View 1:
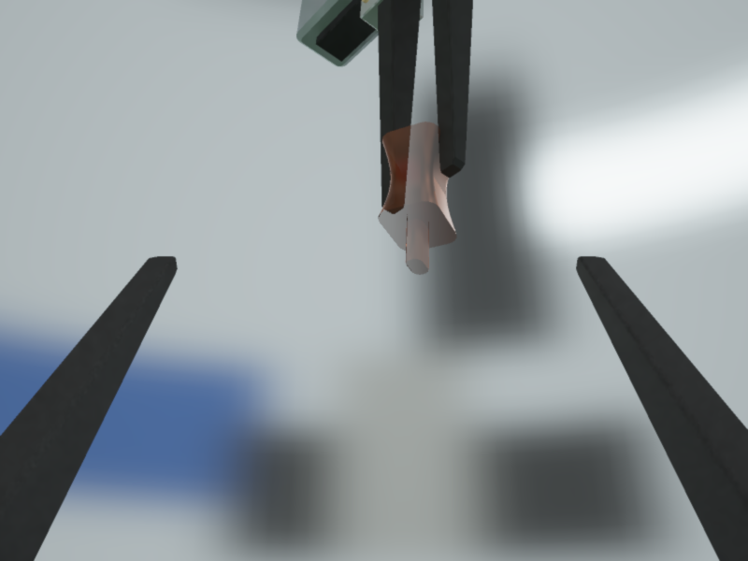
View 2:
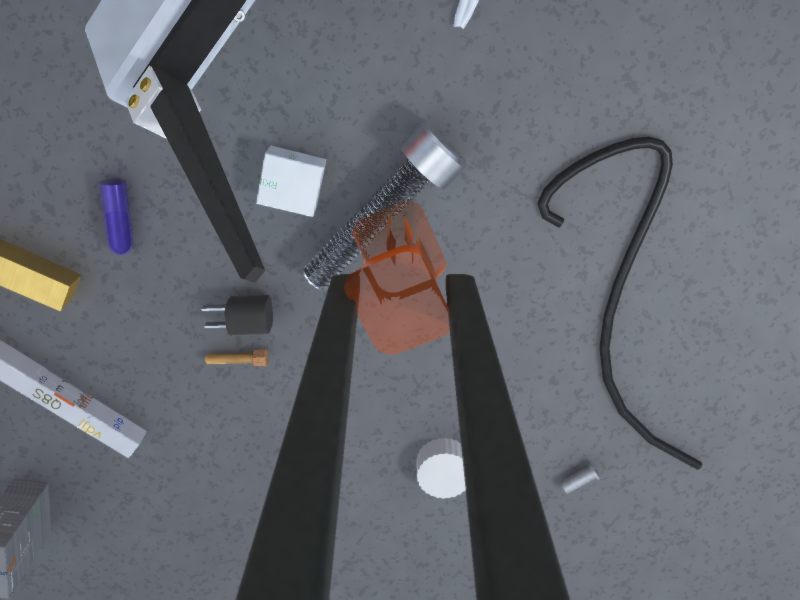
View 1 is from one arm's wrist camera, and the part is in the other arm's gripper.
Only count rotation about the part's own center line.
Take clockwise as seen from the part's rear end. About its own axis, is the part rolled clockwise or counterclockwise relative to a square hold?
counterclockwise

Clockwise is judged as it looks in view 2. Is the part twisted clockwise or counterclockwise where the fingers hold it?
counterclockwise

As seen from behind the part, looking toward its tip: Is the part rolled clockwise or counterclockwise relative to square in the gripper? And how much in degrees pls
counterclockwise, 24°
